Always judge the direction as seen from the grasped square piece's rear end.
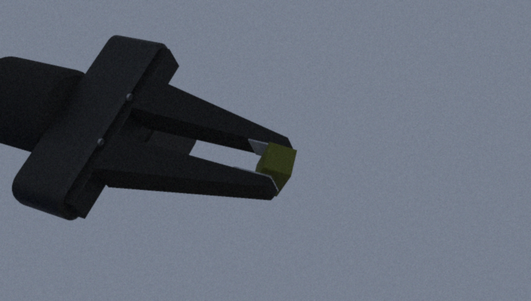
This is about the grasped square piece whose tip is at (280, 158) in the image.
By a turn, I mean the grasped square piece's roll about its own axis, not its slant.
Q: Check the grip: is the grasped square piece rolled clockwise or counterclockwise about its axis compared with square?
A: clockwise

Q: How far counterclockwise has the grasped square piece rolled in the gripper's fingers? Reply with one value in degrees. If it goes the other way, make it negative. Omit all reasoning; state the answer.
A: -12
